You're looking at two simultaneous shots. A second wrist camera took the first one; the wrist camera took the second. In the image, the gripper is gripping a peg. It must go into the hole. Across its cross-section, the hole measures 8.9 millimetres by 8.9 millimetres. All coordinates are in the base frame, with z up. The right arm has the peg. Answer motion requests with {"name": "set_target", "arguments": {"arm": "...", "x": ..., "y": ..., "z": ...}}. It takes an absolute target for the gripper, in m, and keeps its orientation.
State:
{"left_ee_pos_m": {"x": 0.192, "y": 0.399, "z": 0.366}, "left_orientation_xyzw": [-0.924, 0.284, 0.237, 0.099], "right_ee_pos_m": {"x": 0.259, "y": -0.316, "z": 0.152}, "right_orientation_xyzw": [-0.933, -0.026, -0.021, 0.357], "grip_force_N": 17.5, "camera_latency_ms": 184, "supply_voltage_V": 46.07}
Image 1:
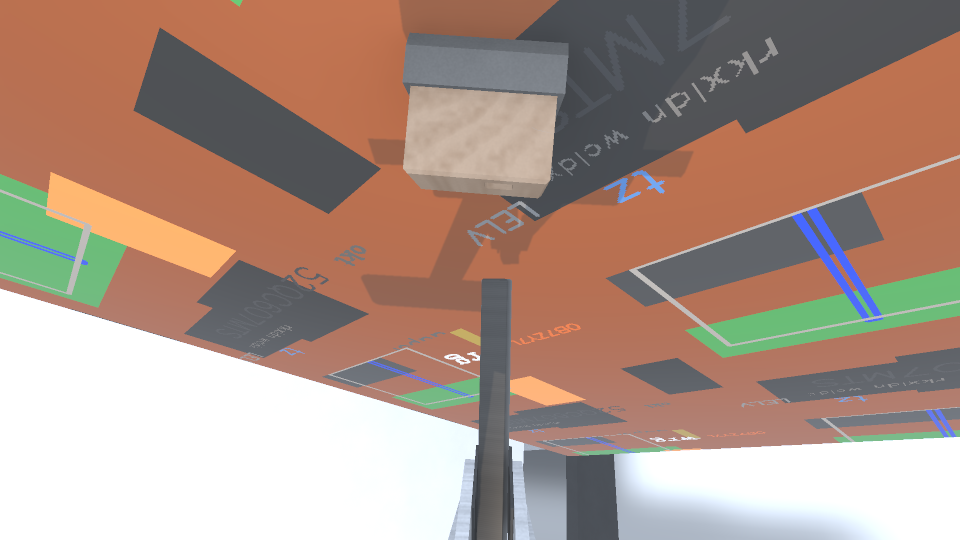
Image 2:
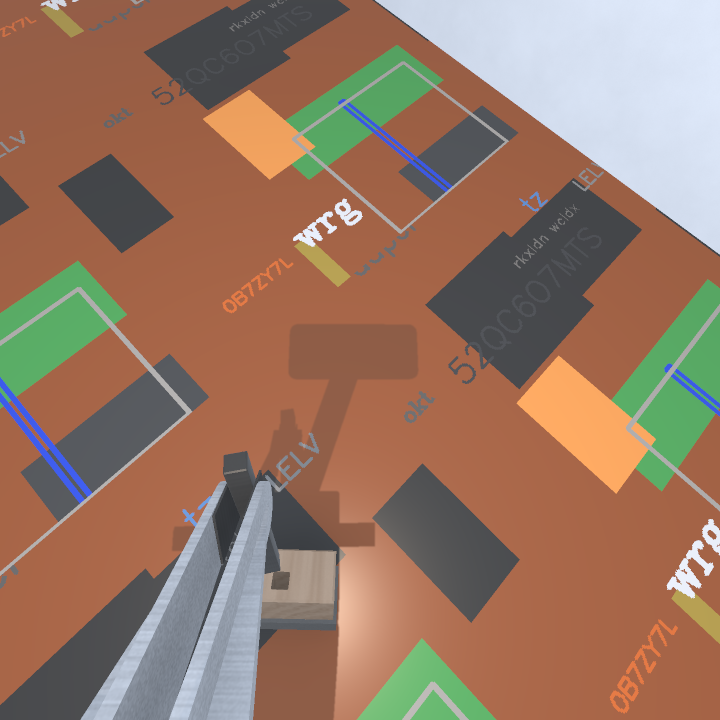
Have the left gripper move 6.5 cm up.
{"name": "set_target", "arguments": {"arm": "left", "x": 0.192, "y": 0.399, "z": 0.431}}
